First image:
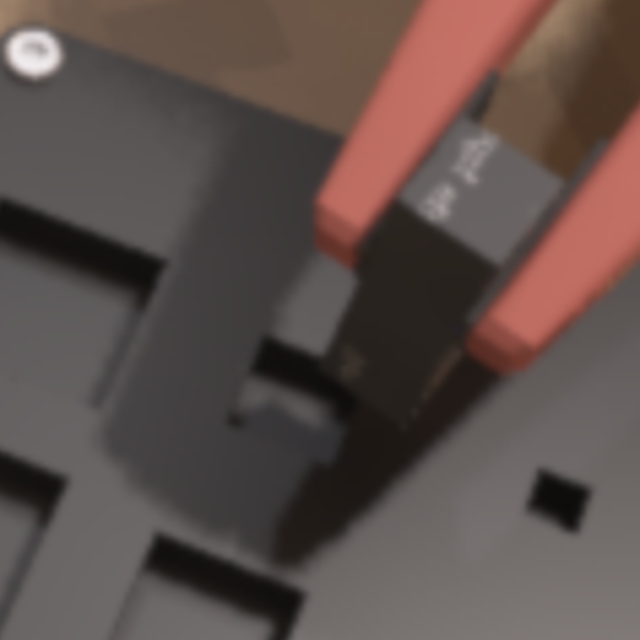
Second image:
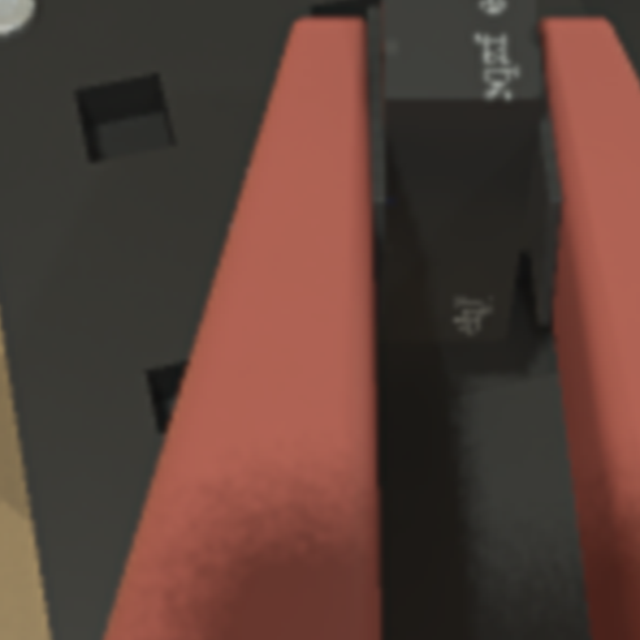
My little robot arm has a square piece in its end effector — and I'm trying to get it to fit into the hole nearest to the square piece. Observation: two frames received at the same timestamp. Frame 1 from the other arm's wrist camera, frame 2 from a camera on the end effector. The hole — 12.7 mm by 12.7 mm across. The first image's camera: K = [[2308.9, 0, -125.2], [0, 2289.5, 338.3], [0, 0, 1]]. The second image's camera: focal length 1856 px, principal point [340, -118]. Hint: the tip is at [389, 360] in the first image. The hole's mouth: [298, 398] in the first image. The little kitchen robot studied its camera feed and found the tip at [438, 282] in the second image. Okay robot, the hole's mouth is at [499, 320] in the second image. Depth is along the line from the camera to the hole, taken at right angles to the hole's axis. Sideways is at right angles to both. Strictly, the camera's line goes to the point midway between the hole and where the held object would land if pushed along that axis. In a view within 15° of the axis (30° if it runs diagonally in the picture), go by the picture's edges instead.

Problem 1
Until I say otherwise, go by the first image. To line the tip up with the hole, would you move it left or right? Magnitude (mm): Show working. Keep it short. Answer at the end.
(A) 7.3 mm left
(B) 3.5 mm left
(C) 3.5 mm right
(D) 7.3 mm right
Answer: Tip at [389, 360], hole at [298, 398]
Gap along the axis ≈ 14.1 mm
Pushed straight in, it lands at [363, 415]
Its miss has a component of 66.2 px right
Scale that way ≈ 9.06 px/mm
Offset = 66.2 / 9.06 = 7.3 mm
Answer: A
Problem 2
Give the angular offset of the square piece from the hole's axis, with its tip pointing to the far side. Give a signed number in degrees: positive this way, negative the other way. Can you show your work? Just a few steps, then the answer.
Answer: Tip at [389, 360]
30 mm back along its center line: [457, 233]
If it were straight, that would be at [455, 222]
The difference has a component of 9.0 px to the near side
At about 8.89 px/mm, that's 9.0 / 8.89 = 1.0 mm
Its back end leans asin(1.0 / 30) = 2° that way, so its tip points to the far side
Answer: 2
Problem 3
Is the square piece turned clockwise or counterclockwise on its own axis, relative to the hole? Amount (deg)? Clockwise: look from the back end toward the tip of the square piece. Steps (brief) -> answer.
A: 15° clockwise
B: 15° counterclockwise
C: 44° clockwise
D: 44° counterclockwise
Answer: Across its tip, its midline runs from [346, 330] to [433, 390]
Matched to the hole, that would run from [340, 340] to [439, 379]
So it's rolled about 15° clockwise
Answer: A
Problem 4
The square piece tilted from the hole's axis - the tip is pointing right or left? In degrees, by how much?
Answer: left, 1°
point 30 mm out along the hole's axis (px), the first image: [349, 273]
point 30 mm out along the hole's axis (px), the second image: [533, 166]
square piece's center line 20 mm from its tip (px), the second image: [449, 166]
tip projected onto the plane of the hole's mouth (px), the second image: [428, 348]
